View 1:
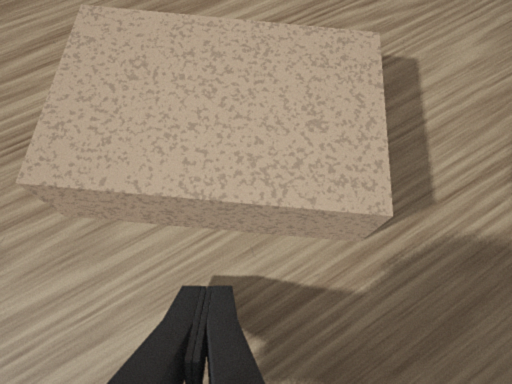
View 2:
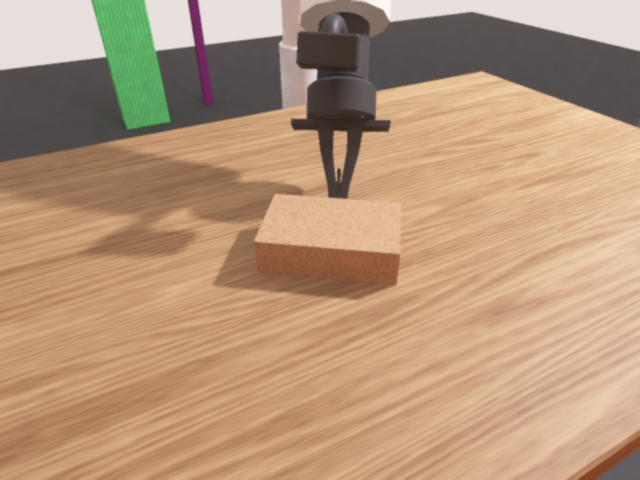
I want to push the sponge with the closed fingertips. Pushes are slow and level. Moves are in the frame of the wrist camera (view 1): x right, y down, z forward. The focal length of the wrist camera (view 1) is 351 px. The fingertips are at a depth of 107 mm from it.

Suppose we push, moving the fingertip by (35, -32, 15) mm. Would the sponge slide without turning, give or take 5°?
No

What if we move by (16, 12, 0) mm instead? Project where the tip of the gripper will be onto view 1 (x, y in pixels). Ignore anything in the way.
(258, 343)

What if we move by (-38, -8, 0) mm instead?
(81, 275)
